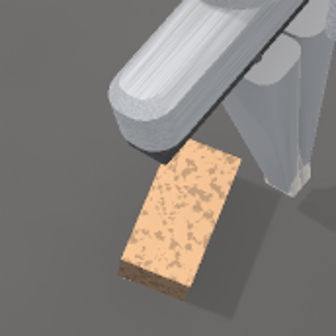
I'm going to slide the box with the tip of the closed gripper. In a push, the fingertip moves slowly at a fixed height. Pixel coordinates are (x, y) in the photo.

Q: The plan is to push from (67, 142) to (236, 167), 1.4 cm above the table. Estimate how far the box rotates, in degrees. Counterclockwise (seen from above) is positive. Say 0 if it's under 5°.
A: -47
